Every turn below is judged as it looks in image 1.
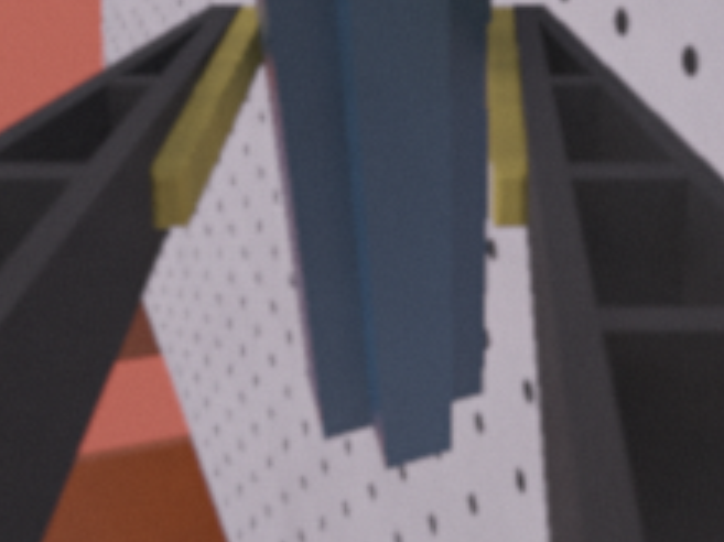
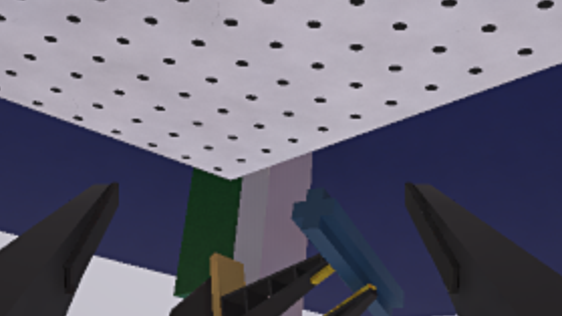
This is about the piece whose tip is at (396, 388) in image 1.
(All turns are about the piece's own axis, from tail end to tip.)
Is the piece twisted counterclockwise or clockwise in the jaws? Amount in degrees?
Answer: 18.4° counterclockwise
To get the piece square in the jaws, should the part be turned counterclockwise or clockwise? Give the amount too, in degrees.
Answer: 18.4° clockwise
